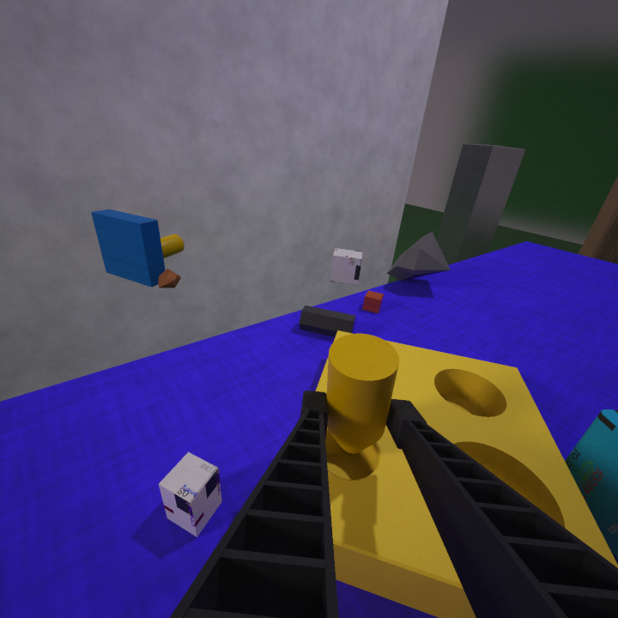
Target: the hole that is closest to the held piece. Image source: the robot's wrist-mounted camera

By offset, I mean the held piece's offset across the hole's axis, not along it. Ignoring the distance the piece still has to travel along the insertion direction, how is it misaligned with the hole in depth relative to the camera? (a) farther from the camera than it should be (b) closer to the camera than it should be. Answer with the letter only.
b
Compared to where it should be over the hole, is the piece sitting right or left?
right
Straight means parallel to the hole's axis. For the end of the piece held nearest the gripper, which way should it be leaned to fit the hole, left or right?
right
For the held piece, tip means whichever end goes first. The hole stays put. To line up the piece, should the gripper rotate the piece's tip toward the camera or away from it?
Rotate the tip 5.6° toward the camera.
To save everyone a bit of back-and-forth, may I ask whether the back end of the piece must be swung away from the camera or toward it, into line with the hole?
Away
